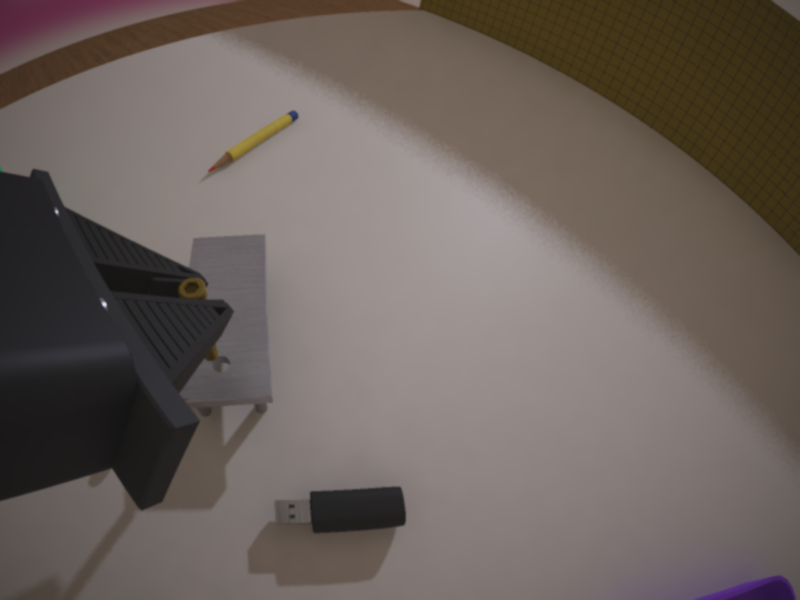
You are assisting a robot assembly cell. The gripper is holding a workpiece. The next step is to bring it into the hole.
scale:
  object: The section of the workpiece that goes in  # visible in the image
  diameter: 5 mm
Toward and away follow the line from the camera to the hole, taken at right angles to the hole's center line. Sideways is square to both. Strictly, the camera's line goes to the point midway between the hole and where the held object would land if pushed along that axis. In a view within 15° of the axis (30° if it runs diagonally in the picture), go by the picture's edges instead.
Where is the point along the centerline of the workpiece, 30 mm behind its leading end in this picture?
(194, 299)
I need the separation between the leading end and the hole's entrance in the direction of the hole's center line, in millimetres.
8.8 mm
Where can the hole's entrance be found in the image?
(220, 364)
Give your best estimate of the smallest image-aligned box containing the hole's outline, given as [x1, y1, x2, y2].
[212, 355, 229, 372]
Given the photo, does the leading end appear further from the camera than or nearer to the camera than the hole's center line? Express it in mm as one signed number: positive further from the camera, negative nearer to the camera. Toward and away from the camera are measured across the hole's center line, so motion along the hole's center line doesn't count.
-0.8
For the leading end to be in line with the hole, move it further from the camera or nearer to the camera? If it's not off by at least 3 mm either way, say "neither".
neither
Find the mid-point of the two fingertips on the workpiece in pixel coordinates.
(210, 303)
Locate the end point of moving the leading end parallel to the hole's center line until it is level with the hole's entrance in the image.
(215, 367)
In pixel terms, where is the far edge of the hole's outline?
(218, 356)
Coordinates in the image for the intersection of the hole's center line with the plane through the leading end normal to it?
(216, 351)
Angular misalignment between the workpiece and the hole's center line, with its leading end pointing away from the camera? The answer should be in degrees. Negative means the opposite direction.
0
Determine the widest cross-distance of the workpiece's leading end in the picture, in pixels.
14 px
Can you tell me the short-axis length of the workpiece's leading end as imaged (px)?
12 px
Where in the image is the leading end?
(211, 355)
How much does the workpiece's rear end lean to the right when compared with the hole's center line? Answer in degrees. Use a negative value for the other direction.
1
